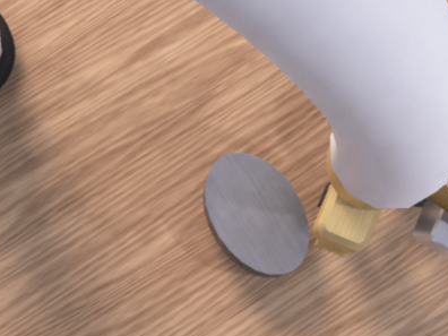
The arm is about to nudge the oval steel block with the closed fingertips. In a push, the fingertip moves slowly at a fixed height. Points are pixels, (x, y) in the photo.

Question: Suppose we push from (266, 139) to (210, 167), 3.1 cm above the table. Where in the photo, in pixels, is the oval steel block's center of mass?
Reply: (254, 216)

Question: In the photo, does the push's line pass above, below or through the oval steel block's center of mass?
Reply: Above it

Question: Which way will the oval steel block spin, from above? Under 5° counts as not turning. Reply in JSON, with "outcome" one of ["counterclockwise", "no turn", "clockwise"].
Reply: {"outcome": "counterclockwise"}
